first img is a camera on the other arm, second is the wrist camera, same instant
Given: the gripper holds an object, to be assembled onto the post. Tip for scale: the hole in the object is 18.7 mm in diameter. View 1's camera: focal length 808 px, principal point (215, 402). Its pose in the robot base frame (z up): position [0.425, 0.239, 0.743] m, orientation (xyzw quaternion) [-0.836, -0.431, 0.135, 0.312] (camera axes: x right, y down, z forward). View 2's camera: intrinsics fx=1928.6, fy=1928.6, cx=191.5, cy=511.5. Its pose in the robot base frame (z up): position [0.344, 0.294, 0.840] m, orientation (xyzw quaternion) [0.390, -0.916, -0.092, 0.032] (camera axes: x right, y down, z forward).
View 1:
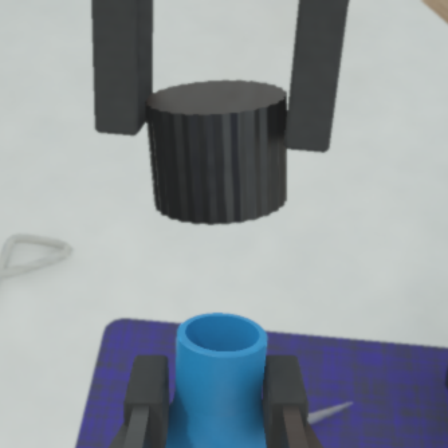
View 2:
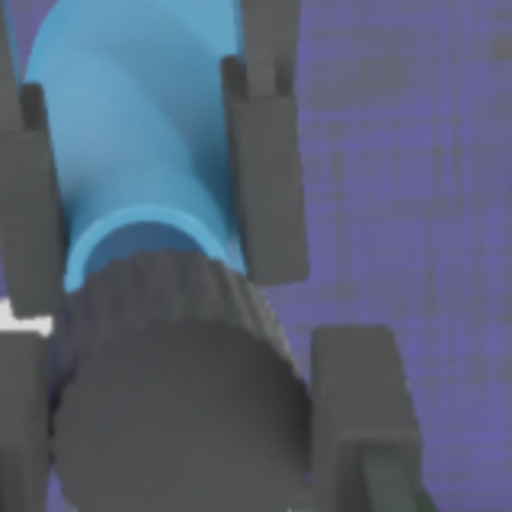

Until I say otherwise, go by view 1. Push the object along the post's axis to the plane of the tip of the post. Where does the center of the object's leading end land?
(212, 338)
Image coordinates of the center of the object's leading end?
(220, 200)
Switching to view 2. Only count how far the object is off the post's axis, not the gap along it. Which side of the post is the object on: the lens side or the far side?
the lens side
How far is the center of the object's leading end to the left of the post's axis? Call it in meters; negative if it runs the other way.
-0.002
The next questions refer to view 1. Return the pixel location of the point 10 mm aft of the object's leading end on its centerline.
(217, 143)
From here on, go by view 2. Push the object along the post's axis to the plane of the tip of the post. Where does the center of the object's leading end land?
(163, 262)
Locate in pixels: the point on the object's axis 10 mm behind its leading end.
(174, 406)
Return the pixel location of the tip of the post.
(148, 285)
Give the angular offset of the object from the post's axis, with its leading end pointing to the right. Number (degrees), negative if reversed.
-6
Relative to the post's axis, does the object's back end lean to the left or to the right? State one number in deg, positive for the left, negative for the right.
-6
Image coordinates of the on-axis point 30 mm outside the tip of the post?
(145, 398)
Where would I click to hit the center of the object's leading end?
(163, 364)
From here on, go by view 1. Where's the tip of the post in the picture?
(222, 332)
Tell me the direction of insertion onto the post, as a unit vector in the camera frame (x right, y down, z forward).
[-0.06, 0.83, 0.55]
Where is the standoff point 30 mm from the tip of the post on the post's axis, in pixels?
(232, 184)
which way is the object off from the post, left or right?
left
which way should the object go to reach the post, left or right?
right
